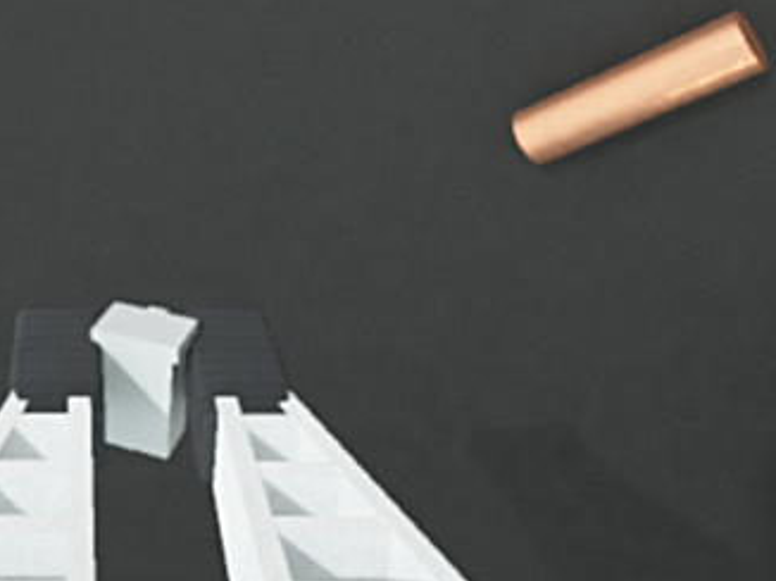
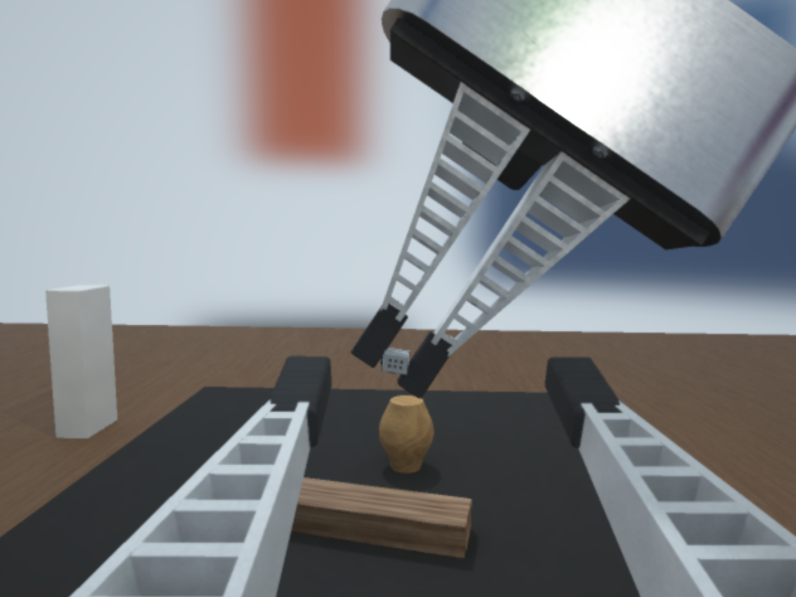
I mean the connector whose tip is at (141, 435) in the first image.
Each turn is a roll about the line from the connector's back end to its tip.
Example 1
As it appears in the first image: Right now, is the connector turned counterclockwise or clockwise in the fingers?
clockwise
